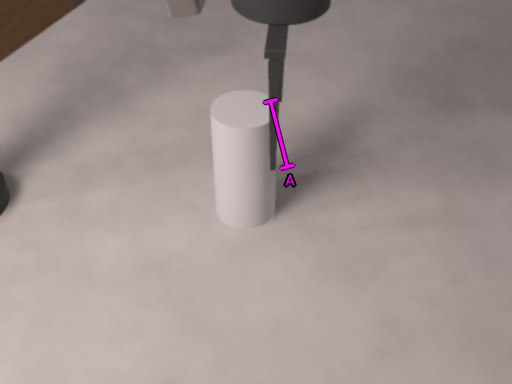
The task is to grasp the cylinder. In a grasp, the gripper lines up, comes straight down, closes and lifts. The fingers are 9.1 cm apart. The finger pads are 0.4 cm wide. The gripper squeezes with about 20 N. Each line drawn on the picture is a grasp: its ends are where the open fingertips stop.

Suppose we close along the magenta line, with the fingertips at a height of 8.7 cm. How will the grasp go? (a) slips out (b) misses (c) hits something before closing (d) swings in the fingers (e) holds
a
